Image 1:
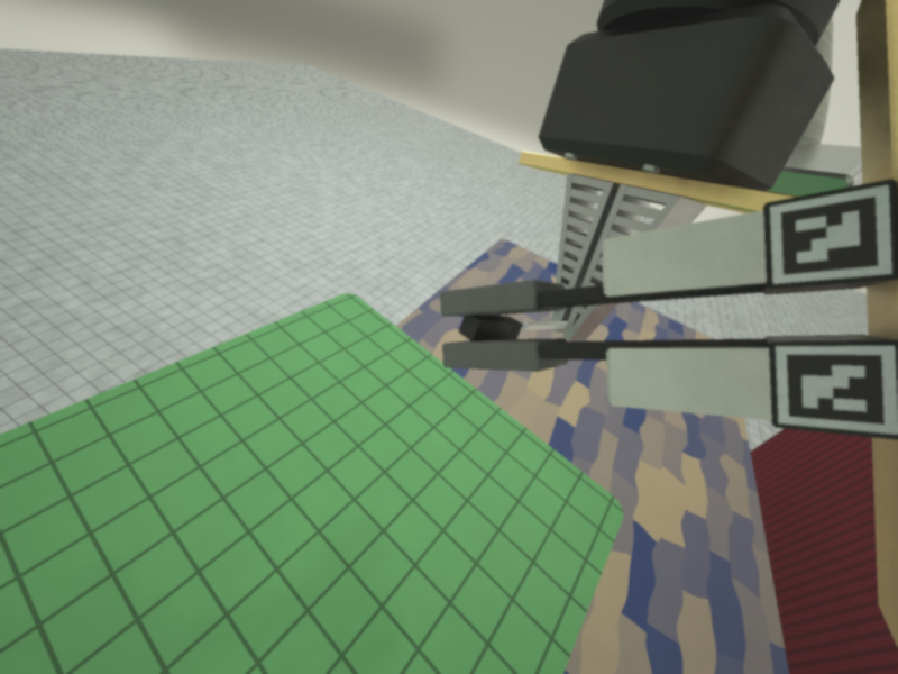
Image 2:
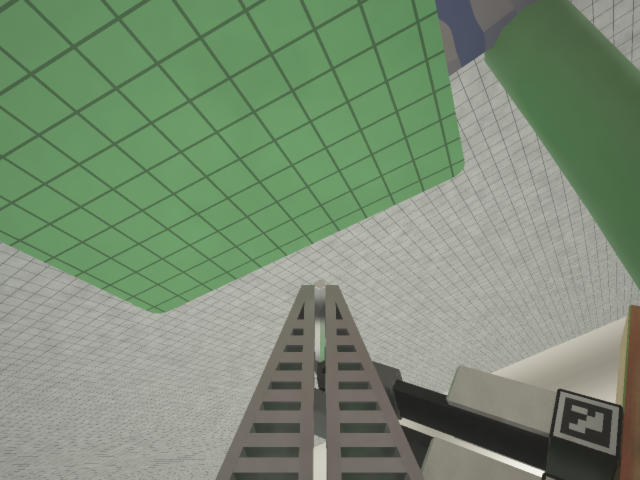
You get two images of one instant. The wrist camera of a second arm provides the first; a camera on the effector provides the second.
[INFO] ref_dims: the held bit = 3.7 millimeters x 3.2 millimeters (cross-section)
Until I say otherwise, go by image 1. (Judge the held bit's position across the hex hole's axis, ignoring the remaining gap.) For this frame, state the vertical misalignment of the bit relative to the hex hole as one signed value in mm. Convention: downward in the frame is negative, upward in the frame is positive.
+1.8 mm

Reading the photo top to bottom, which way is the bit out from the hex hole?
Toward the top

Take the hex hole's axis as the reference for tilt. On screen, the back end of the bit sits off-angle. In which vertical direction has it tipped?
Up

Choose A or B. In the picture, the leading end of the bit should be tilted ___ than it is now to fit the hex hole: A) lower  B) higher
B

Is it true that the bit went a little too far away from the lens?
Yes

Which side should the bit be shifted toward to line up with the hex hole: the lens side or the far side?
the lens side

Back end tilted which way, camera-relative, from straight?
Toward the camera.

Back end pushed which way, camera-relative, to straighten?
Away from the camera.

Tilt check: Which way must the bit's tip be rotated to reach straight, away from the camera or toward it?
The tip must be rotated 8° toward the camera.
